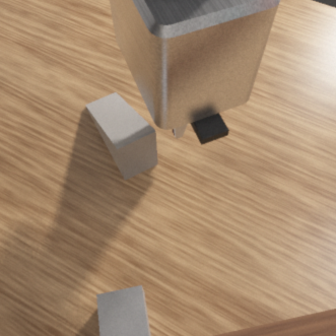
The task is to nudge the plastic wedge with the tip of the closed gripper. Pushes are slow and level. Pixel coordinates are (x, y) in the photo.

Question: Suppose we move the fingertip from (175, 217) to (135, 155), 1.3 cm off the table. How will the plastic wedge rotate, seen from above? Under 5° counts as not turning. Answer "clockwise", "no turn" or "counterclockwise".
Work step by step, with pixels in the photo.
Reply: In the photo, it goes mostly up.
The center of mass is at (124, 134).
The push's line passes through the center of mass.
Pushing up, through the center of mass, slides it with almost no turn.
Answer: no turn
